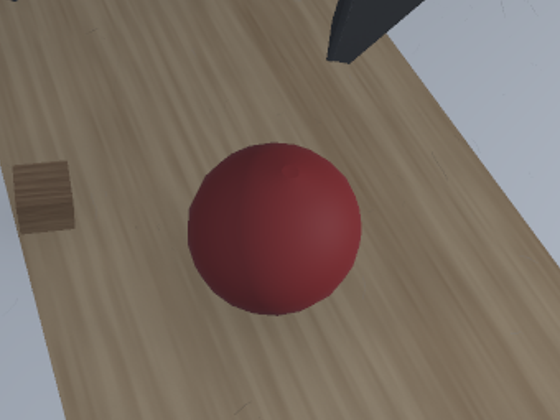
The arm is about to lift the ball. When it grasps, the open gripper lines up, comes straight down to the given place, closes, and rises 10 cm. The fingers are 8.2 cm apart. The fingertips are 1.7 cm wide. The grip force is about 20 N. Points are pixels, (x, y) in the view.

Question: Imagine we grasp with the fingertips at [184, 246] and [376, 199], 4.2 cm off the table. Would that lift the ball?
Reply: Yes
